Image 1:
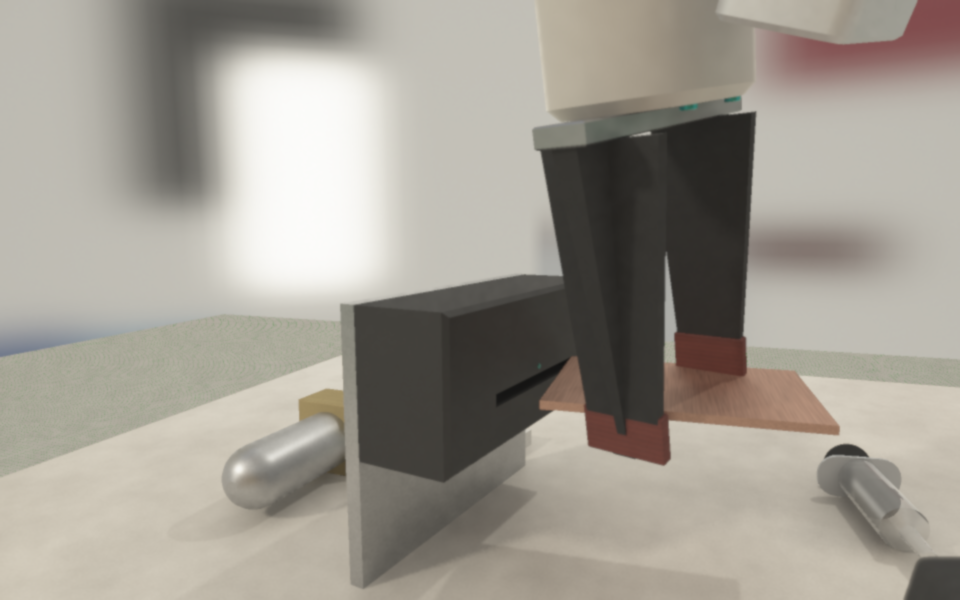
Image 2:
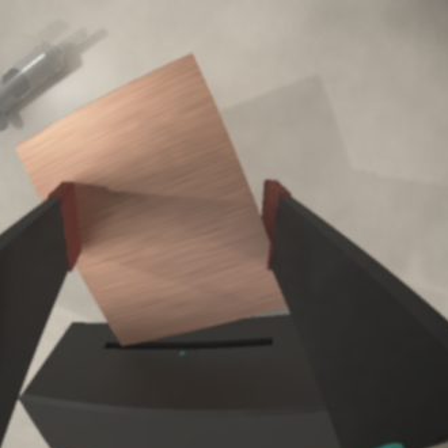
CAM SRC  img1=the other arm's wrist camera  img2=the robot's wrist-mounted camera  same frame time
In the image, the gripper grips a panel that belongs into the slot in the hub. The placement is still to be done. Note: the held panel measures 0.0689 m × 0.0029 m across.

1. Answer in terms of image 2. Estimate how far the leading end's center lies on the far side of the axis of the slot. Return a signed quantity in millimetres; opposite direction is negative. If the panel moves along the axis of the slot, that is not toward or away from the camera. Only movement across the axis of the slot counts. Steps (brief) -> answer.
Image 2: leading end at (200, 327), slot at (184, 345)
Image 1: leading end at (557, 379), slot at (538, 378)
Let g be the gap along the axis, d the offset away from image 2's camera, and s the offset to the right in image 2
s ≈ 7.5 mm
In image 2 it looks 5.6 mm out along the axis: 0.77 g + 0.63 d - 0.02 s = 5.6
In image 1 it looks -0.8 mm across the axis (down is positive): 0.86 d + 0.51 s = -0.8
Solving: g = 11.9 mm, d = -5.4 mm
=> -5.4

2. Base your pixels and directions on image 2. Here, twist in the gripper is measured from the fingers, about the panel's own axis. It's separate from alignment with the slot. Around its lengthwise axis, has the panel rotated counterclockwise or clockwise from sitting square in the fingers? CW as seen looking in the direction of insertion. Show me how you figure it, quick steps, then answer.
Across its leading end, its midline runs from (123, 343) to (290, 302)
Square in the fingers, that would run from (119, 355) to (286, 292)
So it's rolled about 13° clockwise
=> Clockwise

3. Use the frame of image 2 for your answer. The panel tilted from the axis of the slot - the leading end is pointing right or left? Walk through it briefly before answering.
Leading end at (200, 327)
50 mm back along its center line: (143, 208)
If it were straight, that would be at (178, 200)
The difference has a component of 35.3 px left
At about 3.1 px/mm, that's 35.3 / 3.1 = 11.4 mm
Its rear end leans asin(11.4 / 50) = 13° that way, so its leading end points right
=> Right

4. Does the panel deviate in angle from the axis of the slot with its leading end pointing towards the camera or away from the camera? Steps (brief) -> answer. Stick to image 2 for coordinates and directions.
If it were straight, the panel would be seen about 53° from end-on
It's seen about 58° from end-on
Its rear end leans 58 - 53 = 5° away from the camera, so its leading end points towards the camera
=> Towards

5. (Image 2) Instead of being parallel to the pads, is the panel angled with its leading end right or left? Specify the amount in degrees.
23 degrees right
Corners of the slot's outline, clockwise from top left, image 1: (495, 394), (572, 356), (572, 366), (495, 407)
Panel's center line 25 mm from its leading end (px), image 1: (624, 384)
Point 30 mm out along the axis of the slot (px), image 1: (610, 388)
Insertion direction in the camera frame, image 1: [-0.87, -0.06, 0.50]
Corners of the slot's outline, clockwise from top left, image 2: (106, 341), (272, 337), (273, 345), (103, 348)
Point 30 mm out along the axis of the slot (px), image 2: (171, 283)
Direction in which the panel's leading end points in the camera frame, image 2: [0.41, 0.88, 0.23]
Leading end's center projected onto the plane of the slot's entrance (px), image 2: (204, 350)
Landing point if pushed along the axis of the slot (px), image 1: (529, 375)

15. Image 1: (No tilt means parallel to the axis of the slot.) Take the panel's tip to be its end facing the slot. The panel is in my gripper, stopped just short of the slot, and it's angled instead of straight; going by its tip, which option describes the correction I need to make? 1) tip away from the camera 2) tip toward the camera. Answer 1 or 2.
1

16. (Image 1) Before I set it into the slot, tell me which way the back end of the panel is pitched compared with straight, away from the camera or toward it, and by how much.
Away from the camera by 13°
